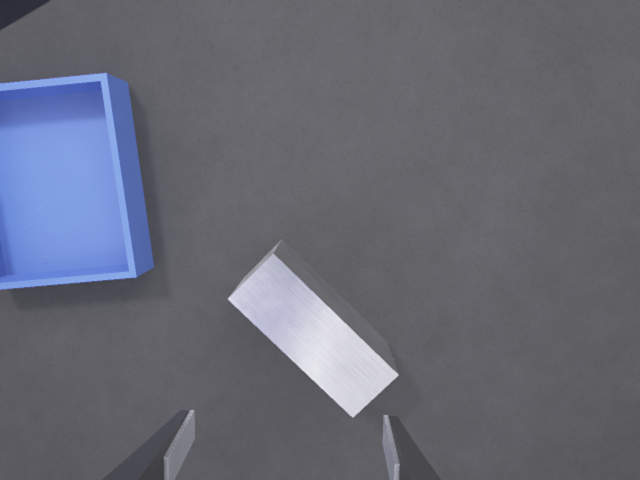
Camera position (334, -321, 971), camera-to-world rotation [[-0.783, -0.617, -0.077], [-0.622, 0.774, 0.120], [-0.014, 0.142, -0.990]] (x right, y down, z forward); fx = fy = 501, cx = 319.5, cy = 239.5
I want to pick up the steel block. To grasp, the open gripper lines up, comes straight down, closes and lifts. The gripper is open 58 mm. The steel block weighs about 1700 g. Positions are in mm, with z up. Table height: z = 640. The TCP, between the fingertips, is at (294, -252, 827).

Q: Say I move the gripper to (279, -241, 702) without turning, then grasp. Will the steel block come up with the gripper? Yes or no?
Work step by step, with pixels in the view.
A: Open fingertips: (263, 340) and (367, 343)
Their height above the table: 62 mm
Way in: clear.
Between the pads: nothing. They close 5 mm short of it.
Answer: No
